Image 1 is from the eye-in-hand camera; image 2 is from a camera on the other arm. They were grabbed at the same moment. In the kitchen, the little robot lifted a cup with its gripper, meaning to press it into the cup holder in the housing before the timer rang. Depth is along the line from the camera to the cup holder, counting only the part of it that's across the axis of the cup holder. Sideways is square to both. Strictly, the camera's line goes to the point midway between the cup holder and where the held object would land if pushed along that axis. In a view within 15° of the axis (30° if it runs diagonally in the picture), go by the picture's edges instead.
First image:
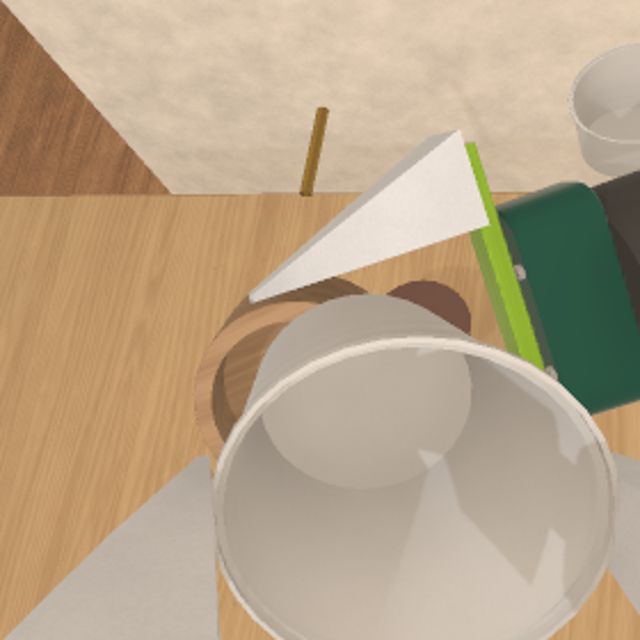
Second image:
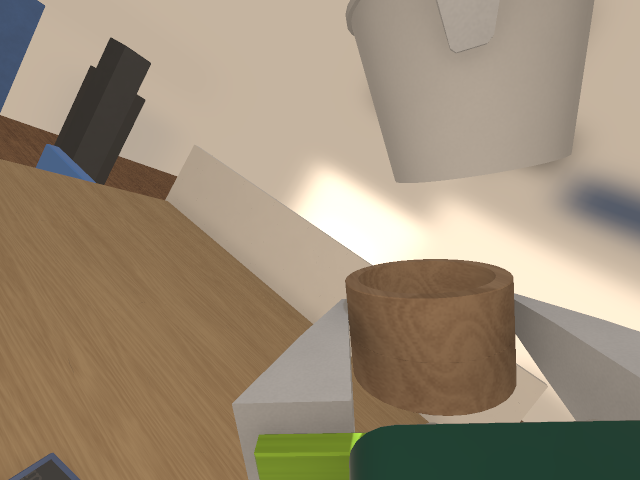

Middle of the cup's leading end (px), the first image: (362, 396)
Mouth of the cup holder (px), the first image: (298, 406)
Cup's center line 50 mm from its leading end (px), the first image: (400, 506)
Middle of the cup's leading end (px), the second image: (473, 167)
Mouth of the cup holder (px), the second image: (422, 274)
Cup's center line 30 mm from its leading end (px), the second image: (465, 74)
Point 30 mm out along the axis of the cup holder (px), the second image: (418, 207)
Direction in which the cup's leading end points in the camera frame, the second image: [0.19, 0.95, 0.23]
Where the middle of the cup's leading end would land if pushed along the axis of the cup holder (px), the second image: (478, 287)
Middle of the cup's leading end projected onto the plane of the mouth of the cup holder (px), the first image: (364, 345)

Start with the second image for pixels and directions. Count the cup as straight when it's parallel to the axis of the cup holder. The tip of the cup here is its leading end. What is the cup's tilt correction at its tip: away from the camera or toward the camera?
The tip needs 8° toward the camera.

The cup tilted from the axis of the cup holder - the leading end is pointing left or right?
Right

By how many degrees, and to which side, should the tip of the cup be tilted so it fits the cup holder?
3° to the left

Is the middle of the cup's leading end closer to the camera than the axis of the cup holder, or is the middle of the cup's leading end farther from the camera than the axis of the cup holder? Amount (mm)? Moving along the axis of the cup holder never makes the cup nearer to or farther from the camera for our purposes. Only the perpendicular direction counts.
Closer, 21 mm

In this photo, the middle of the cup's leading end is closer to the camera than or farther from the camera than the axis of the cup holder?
Closer

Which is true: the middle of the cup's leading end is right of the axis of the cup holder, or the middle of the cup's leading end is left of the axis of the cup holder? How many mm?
Right, 21 mm

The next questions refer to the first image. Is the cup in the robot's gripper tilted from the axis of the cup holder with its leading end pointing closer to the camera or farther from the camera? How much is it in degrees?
Closer, 1°

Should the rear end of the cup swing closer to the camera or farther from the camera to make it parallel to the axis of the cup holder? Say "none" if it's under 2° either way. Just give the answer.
none
